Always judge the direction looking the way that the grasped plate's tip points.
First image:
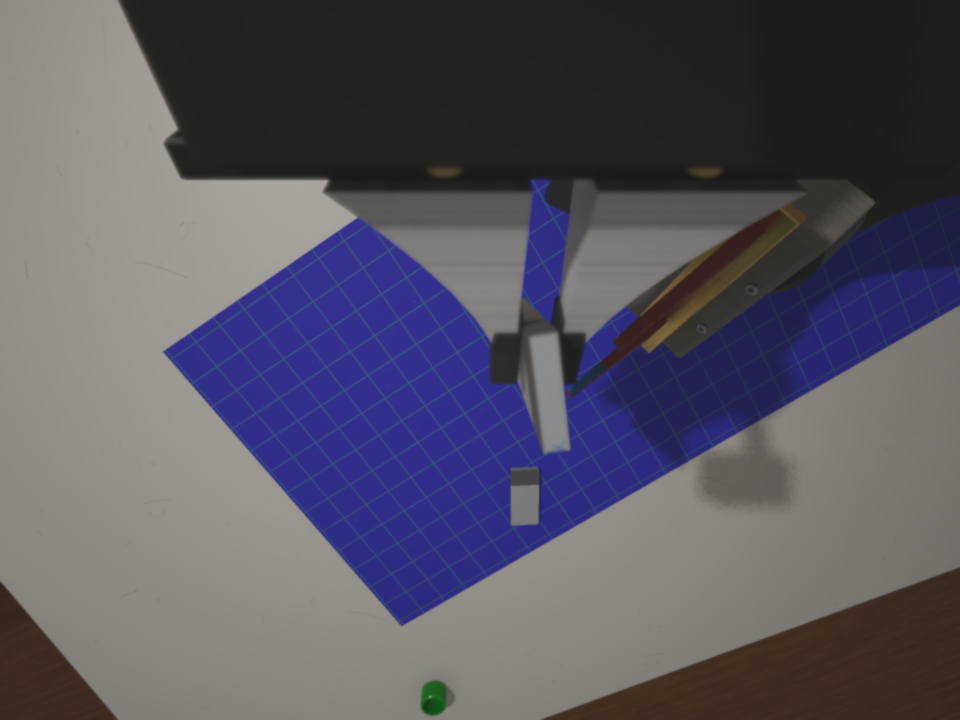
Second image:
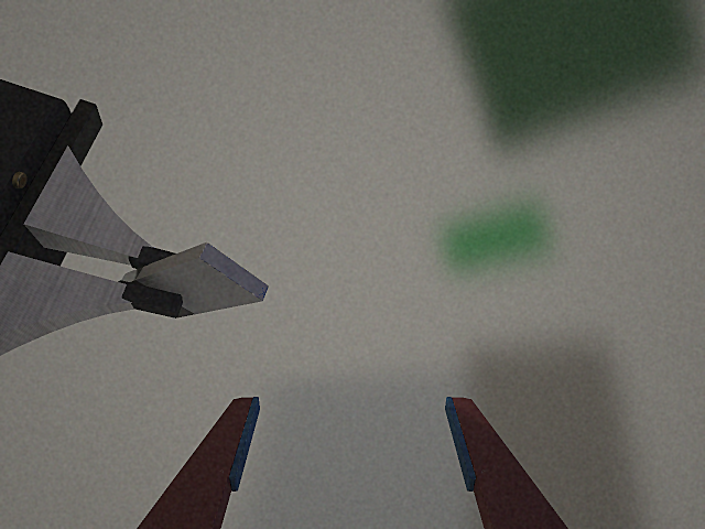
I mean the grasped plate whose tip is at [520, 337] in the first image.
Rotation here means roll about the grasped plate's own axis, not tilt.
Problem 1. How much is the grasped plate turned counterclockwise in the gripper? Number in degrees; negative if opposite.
9
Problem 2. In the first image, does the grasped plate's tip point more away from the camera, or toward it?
away
